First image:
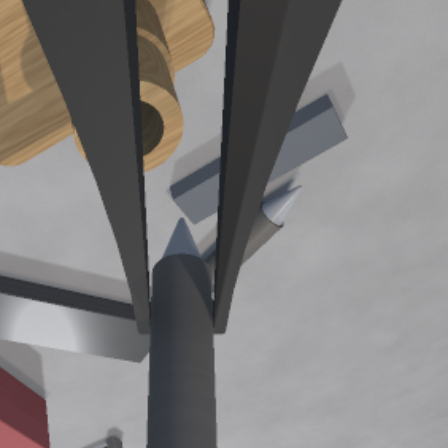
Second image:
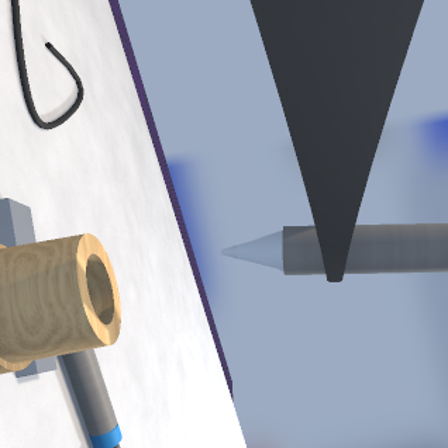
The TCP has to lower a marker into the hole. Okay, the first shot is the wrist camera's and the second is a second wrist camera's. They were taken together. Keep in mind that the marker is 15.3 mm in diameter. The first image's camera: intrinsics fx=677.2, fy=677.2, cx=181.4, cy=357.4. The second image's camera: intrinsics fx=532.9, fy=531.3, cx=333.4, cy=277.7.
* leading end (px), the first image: (181, 219)
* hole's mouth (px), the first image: (129, 130)
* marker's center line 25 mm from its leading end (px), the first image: (181, 291)
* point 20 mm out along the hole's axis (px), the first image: (139, 175)
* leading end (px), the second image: (221, 252)
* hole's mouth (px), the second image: (100, 289)
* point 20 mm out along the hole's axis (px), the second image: (171, 276)
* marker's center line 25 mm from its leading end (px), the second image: (302, 250)
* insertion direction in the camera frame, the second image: [-0.98, 0.19, -0.10]
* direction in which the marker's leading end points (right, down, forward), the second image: [-1.00, 0.02, -0.01]
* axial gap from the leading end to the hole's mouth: 34.6 mm
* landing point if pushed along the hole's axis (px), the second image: (107, 273)
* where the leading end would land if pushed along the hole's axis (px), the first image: (160, 140)

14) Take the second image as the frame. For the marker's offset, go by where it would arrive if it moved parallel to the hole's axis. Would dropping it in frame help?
Yes

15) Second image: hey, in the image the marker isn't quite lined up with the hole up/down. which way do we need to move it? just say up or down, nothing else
down

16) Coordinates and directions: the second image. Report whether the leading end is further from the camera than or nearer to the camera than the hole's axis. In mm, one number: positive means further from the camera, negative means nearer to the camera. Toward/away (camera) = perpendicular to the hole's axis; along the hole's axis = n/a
+9.3

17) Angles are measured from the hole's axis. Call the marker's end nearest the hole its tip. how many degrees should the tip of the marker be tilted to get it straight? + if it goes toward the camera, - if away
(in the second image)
+6°

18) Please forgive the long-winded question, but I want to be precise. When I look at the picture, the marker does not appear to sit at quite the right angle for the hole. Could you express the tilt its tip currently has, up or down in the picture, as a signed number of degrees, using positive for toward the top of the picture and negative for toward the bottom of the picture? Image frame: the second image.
+9°
